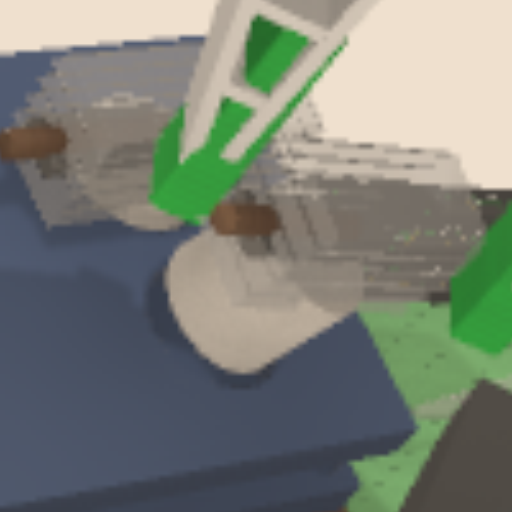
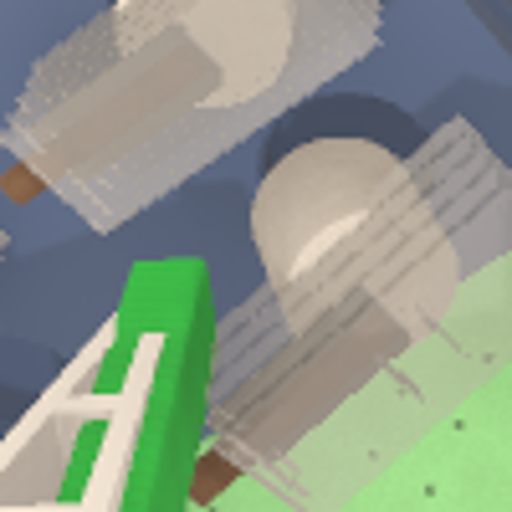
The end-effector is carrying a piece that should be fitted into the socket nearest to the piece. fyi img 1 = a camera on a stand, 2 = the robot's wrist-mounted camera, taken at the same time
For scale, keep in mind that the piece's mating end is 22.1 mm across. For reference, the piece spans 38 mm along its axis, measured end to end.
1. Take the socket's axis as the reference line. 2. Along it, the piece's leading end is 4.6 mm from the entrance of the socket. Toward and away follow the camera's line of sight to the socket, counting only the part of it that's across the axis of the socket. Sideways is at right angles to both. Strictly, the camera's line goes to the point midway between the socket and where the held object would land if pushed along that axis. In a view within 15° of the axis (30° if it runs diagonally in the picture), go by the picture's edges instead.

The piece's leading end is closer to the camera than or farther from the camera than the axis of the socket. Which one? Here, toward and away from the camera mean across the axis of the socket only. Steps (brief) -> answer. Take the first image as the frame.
The first image: tip at (215, 310), socket at (215, 320)
The second image: tip at (331, 207), socket at (348, 171)
Let g be the gap along the axis, d the offset away from the first image's camera, and s the offset to the right in the first image
s ≈ -1.0 mm
In the first image it looks 1.0 mm out along the axis: 0.72 g + 0.69 d = 1.0
In the second image it looks 5.0 mm out along the axis: 0.54 g - 0.8 d + 0.24 s = 5.0
Solving: g = 4.7 mm, d = -3.4 mm
Final answer: Closer
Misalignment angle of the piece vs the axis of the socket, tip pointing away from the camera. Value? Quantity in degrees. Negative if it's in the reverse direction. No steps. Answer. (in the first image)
-10
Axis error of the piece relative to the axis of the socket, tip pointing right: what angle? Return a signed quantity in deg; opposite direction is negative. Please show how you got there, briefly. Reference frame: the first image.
Tip at (215, 310)
30 mm back along its center line: (360, 219)
If it were straight, that would be at (311, 198)
The difference has a component of 50.9 px right
At about 6.81 px/mm, that's 50.9 / 6.81 = 7.5 mm
Its back end leans asin(7.5 / 30) = 14° that way, so its tip points left
Final answer: -14
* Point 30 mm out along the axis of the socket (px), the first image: (311, 209)
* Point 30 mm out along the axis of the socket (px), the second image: (337, 309)
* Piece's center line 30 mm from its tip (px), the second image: (394, 330)
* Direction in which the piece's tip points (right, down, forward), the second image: [-0.32, -0.41, 0.85]
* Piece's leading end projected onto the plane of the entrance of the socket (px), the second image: (332, 188)
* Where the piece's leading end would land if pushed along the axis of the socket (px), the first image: (200, 327)
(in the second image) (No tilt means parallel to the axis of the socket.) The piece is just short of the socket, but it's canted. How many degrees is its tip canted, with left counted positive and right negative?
+17°
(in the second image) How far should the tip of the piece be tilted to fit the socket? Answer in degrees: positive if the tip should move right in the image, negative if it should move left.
+17°
